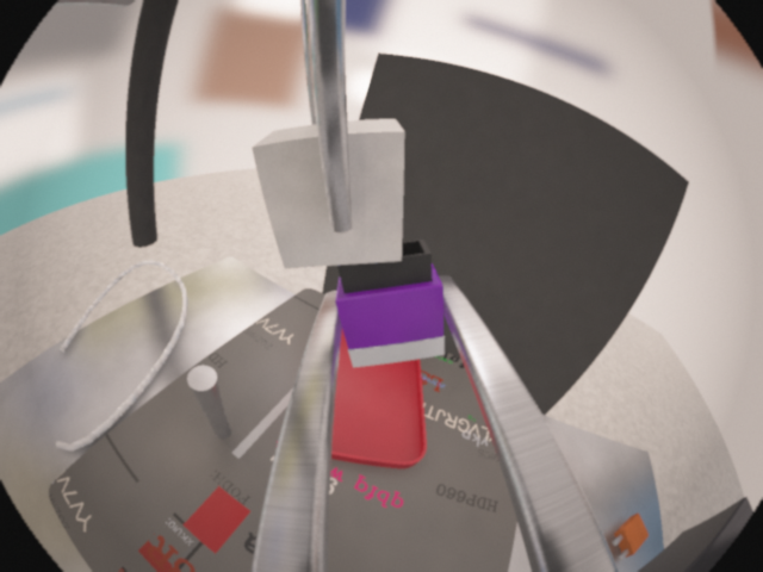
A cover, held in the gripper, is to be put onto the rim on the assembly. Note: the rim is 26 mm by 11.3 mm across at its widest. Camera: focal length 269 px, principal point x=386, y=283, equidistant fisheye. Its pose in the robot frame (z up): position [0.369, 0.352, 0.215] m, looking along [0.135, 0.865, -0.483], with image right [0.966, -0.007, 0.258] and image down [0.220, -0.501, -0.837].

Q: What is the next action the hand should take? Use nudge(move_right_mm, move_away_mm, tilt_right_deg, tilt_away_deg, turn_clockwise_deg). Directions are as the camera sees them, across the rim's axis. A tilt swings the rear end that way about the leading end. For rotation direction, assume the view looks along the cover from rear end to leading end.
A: nudge(11.2, -0.4, -4, 14, 0)
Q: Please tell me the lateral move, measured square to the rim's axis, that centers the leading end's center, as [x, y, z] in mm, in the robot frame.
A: [10.3, 1.1, 4.2]
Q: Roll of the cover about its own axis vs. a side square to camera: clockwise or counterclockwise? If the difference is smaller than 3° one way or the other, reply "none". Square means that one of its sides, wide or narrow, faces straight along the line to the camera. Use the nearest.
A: clockwise
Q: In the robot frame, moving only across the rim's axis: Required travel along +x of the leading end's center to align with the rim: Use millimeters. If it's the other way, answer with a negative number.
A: +10.3
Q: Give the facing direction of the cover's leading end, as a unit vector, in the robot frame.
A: [0.26, 0.24, -0.94]
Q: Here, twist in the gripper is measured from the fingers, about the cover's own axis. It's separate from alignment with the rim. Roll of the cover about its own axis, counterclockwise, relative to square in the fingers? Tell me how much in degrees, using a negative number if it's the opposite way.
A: -13
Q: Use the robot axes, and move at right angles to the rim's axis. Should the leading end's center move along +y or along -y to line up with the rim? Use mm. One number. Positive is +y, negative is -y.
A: +1.1
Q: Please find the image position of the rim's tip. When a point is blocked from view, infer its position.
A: x=383, y=251
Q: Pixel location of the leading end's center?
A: x=343, y=246
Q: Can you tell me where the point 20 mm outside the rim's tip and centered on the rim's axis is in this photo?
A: x=373, y=183
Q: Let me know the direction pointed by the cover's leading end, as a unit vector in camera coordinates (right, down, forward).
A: [0.01, 0.72, 0.69]
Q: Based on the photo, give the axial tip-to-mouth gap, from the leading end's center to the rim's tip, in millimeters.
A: 3.6 mm
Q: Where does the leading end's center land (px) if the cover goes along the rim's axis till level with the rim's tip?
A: x=345, y=257
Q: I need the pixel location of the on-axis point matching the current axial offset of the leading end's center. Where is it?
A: x=381, y=240
